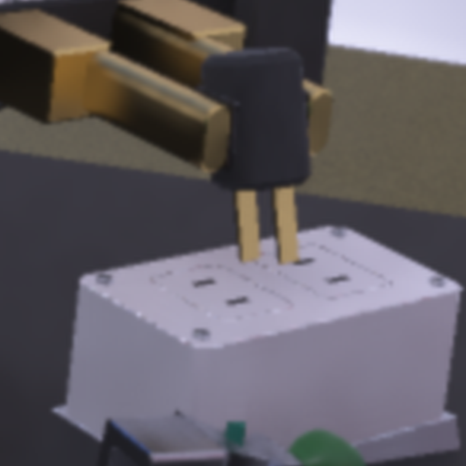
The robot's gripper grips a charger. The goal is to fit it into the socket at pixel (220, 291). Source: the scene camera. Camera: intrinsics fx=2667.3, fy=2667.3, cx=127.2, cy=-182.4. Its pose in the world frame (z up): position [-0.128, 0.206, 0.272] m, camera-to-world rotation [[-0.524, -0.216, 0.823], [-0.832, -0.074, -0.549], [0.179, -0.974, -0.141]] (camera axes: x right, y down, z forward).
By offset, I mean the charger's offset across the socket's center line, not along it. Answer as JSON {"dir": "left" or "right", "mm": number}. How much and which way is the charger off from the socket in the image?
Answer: {"dir": "right", "mm": 10.8}
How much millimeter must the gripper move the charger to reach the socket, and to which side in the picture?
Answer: 10.8 mm to the left
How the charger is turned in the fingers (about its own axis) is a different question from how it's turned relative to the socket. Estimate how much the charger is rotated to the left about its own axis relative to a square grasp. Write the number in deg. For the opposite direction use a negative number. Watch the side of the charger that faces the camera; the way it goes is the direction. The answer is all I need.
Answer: -5
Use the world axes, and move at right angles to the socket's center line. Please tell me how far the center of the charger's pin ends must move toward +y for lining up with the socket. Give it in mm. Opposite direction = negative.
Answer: +4.4
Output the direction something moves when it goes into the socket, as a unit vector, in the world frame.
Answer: [0.01, -0.10, -1.00]
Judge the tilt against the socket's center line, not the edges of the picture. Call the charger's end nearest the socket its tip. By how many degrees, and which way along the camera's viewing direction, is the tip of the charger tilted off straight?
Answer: 12° toward the camera
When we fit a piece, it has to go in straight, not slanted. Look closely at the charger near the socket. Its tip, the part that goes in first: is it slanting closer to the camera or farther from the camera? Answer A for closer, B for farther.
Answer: A
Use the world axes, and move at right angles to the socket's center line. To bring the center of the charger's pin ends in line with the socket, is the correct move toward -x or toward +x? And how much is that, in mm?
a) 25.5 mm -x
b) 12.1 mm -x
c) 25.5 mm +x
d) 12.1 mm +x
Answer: d
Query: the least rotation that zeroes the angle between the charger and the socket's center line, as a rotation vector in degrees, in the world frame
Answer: [2, -17, 2]
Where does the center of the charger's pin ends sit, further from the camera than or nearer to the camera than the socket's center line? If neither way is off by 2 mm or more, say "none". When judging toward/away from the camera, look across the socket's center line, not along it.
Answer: nearer
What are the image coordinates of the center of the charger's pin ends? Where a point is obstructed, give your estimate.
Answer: [269, 261]
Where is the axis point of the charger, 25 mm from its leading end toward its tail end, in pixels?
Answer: [259, 158]
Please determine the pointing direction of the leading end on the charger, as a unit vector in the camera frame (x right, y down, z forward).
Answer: [0.09, 1.00, -0.03]
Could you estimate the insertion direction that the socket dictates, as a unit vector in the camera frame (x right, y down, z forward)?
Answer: [-0.11, 0.97, 0.20]
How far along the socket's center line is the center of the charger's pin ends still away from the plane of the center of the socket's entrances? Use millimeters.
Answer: 12.1 mm
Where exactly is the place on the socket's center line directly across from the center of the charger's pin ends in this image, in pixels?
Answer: [226, 245]
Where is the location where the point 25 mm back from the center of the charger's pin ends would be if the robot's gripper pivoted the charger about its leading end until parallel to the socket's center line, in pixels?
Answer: [281, 164]
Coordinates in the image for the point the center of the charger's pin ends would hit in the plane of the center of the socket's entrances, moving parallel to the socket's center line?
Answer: [263, 308]
